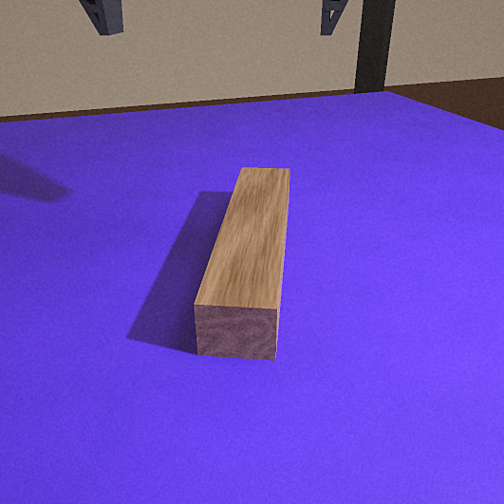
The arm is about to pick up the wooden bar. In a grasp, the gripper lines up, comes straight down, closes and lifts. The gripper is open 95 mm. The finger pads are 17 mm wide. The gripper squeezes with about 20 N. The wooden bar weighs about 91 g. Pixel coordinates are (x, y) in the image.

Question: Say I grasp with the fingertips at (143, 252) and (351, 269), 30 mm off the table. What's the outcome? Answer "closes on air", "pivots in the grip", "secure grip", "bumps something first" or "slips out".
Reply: closes on air
